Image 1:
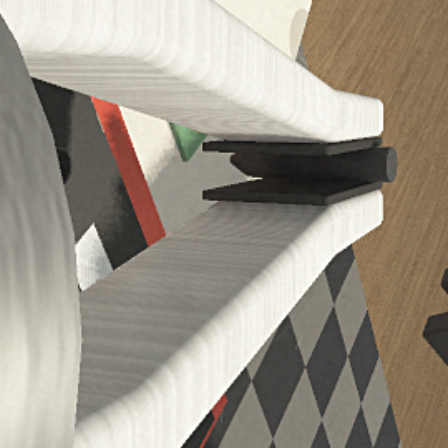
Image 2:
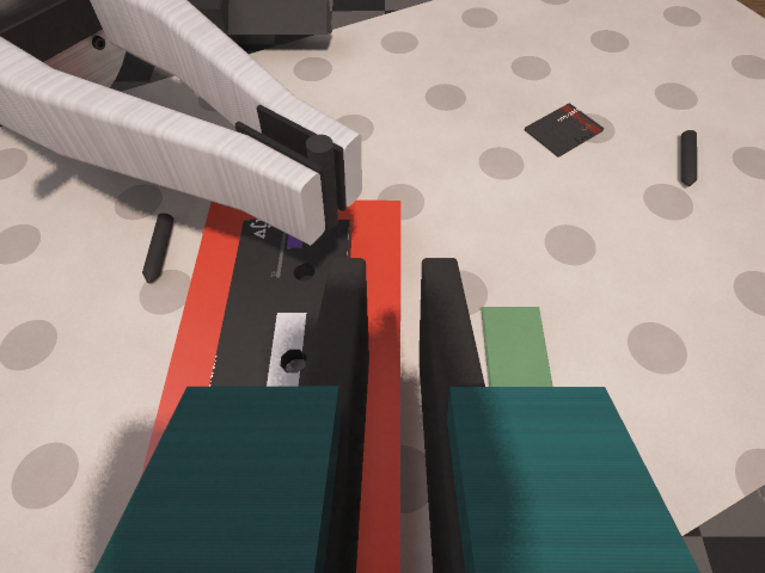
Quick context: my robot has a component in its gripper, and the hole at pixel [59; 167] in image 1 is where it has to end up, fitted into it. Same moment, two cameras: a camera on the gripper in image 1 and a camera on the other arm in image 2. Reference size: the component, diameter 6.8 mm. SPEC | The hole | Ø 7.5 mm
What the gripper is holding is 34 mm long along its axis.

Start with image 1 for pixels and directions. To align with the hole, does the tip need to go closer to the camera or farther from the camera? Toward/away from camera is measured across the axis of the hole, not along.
Closer

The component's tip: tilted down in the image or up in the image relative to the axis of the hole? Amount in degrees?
2.2° down

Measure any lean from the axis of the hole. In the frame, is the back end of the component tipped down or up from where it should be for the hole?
up
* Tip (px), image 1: (231, 159)
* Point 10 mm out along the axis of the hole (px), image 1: (101, 170)
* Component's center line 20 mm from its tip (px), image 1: (323, 162)
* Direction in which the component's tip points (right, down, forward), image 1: [-0.95, 0.00, 0.31]
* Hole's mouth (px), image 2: (304, 271)
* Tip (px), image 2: (327, 228)
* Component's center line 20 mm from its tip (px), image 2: (323, 183)
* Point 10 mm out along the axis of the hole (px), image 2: (299, 256)
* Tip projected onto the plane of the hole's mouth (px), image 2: (337, 283)
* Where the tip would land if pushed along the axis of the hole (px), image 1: (100, 149)
